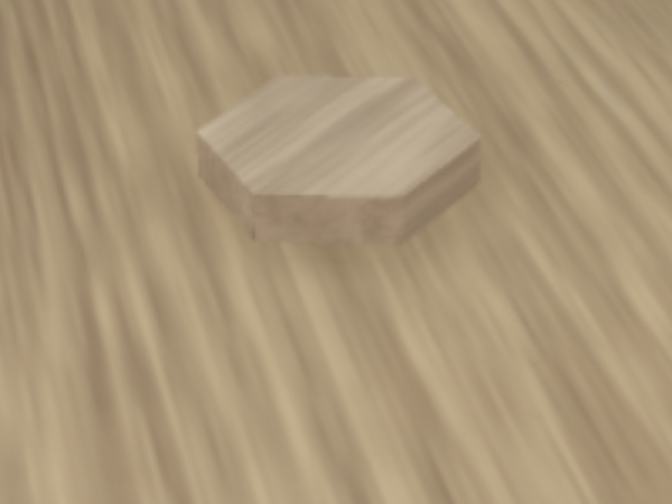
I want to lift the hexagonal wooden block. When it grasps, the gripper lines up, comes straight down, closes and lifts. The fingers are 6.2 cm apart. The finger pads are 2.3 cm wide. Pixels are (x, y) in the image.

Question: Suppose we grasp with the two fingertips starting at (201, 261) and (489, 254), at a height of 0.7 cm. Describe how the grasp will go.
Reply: The fingers miss it, and close on air.
